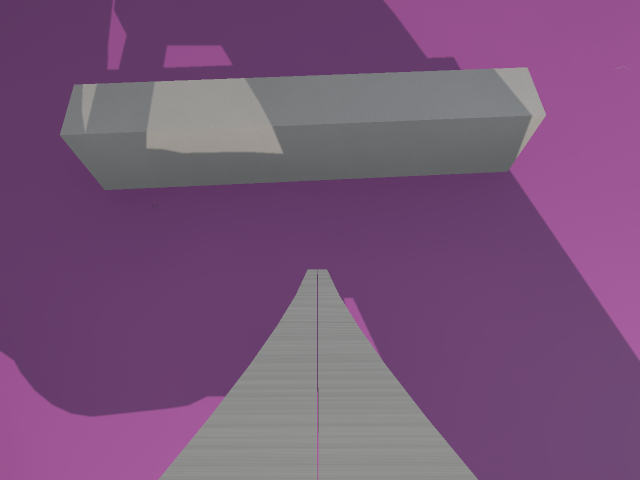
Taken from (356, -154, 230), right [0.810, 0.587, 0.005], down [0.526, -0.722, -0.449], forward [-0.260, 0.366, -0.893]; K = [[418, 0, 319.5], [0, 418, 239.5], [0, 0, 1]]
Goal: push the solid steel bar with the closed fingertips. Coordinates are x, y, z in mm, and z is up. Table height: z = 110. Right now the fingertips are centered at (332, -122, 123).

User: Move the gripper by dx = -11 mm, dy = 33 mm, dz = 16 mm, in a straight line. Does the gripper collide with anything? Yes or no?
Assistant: No

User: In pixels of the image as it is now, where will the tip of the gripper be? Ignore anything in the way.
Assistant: (356, 151)

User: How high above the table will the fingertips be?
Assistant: 29 mm

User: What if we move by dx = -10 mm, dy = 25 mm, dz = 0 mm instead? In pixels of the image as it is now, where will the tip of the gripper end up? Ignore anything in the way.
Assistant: (340, 203)

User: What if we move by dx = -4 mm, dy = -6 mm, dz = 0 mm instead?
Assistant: (292, 292)
